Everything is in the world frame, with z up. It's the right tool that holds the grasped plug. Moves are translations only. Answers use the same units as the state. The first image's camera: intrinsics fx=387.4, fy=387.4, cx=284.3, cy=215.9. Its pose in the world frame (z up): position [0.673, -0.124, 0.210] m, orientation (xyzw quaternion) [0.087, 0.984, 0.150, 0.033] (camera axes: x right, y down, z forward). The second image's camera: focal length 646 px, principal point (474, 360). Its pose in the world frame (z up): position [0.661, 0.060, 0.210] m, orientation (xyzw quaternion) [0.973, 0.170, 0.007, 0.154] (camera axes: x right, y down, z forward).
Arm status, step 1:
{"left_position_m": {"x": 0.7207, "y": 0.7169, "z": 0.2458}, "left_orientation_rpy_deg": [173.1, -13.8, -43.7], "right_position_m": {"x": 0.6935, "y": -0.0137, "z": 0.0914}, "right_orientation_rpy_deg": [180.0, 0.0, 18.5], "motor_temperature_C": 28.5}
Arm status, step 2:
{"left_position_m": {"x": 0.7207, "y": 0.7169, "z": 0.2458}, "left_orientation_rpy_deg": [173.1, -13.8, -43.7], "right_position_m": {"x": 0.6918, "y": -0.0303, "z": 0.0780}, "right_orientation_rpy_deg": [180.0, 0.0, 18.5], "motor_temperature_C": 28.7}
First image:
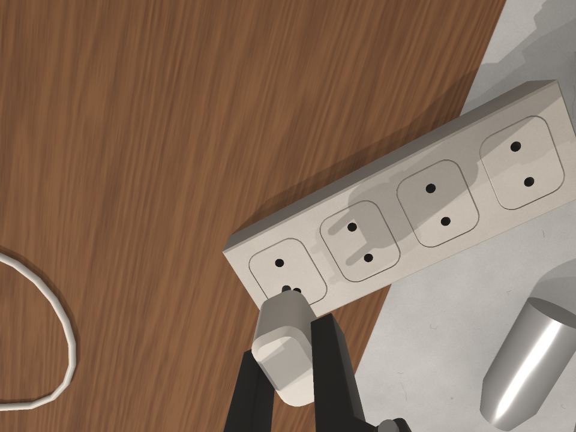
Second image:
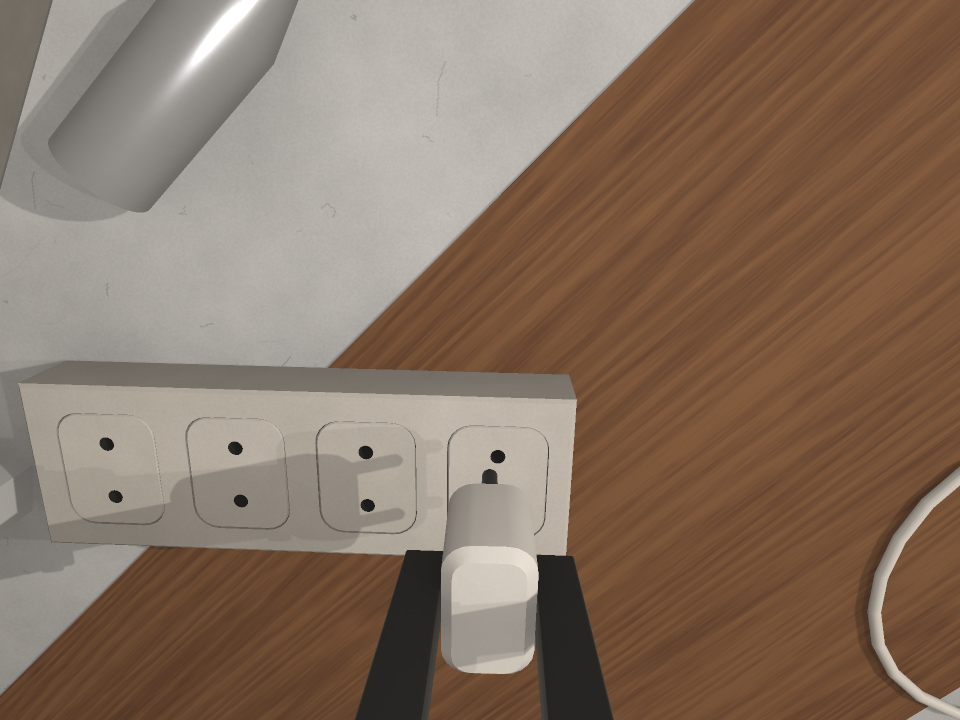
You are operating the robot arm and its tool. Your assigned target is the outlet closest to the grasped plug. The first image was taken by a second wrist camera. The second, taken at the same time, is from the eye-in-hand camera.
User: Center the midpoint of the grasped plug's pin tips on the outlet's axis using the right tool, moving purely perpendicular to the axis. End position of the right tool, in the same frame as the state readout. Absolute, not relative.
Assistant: {"x": 0.6956, "y": -0.0344, "z": 0.0780}

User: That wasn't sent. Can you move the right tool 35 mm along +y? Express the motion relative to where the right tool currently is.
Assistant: {"x": 0.0000, "y": 0.0350, "z": 0.0000}
